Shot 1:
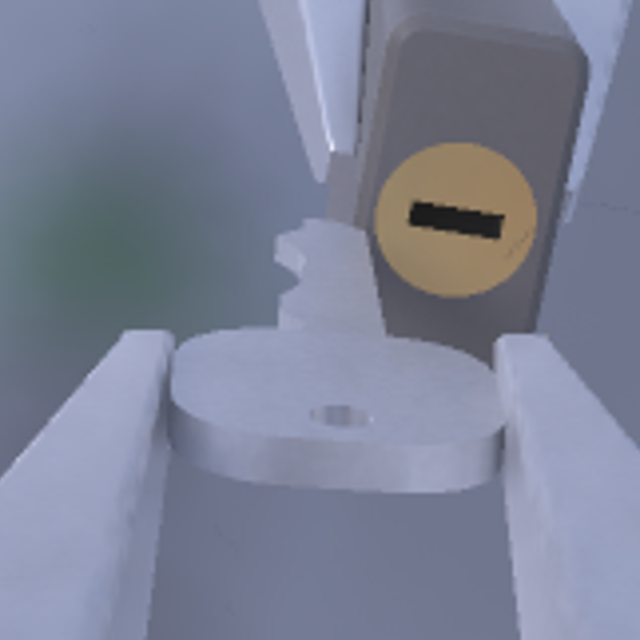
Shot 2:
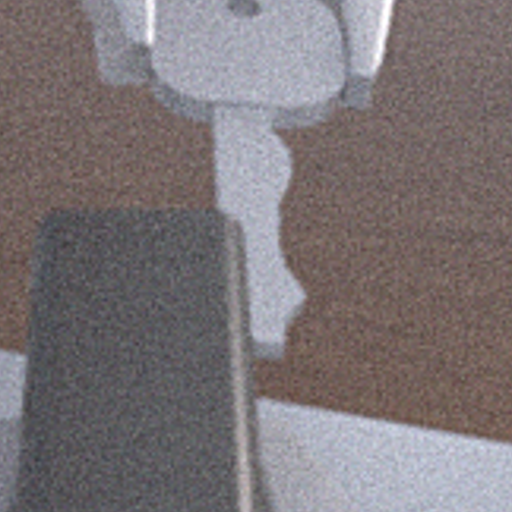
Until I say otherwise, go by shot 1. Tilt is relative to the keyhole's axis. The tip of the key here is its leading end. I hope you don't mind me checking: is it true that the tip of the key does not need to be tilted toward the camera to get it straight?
No
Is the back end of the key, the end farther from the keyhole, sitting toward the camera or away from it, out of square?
Toward the camera
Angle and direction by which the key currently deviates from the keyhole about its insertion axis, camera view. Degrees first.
6° counterclockwise
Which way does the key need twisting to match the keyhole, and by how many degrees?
Clockwise, 6°
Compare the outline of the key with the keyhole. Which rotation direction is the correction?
Clockwise
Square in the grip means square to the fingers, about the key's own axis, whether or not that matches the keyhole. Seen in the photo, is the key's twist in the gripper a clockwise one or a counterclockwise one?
It's a clockwise twist.
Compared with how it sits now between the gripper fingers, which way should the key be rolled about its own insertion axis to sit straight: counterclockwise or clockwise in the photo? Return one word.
counterclockwise
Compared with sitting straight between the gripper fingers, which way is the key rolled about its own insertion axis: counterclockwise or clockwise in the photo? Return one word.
clockwise
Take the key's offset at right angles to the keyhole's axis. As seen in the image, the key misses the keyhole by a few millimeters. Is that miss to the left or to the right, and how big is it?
To the left, 11.9 mm
